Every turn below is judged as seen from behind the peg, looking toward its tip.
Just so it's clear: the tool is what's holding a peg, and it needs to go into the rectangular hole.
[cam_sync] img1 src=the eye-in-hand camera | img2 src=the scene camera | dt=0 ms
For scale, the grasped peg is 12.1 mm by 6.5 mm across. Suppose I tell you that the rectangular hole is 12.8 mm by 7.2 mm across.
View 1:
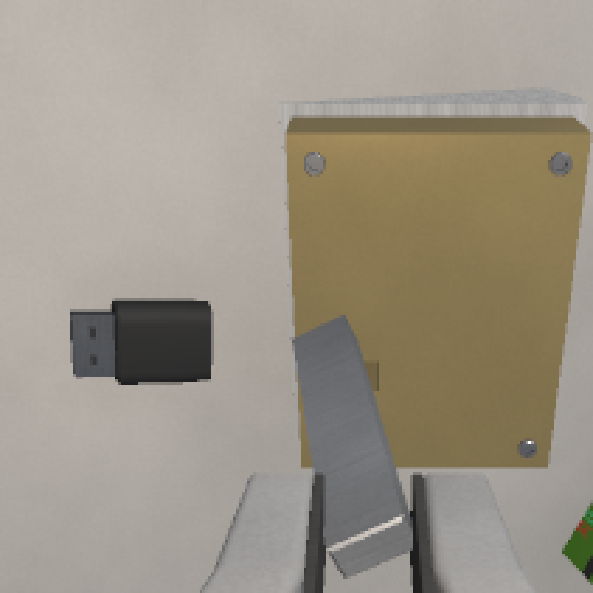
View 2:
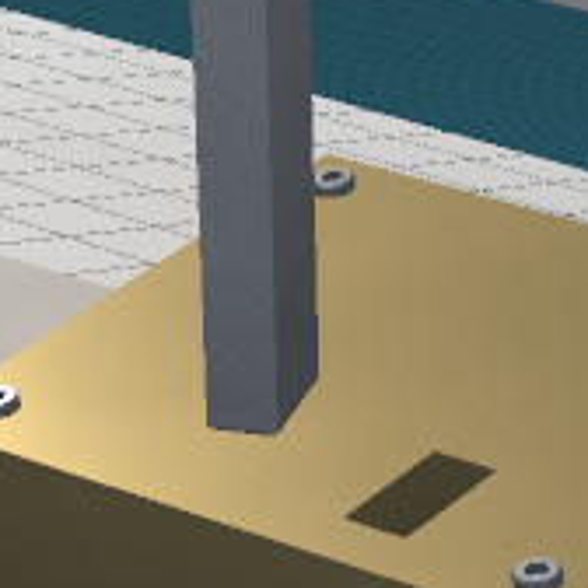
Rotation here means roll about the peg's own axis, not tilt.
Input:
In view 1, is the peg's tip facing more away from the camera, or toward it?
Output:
away
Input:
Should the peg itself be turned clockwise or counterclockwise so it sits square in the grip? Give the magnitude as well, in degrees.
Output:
24° clockwise
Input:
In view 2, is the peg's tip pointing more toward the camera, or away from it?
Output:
away
